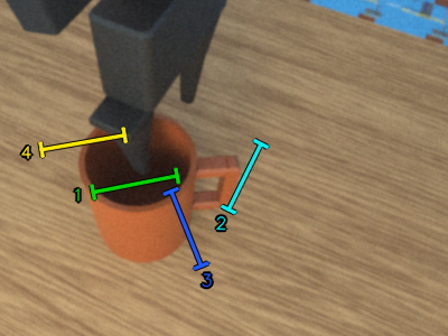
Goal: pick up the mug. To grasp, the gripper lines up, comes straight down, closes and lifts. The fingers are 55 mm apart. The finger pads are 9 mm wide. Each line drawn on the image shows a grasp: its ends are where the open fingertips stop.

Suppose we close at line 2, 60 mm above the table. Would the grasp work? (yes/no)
no
